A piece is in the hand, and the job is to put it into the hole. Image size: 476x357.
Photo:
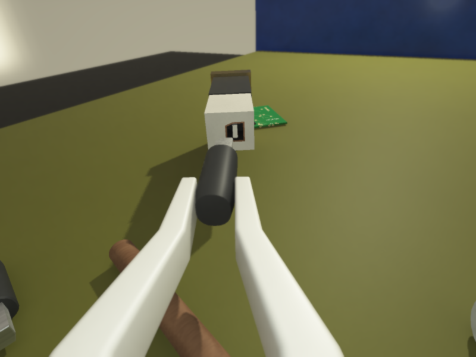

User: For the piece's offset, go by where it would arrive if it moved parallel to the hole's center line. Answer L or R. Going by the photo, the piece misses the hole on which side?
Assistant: L
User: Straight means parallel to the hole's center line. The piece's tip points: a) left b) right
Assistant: b
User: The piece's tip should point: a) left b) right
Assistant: a
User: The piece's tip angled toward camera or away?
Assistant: toward
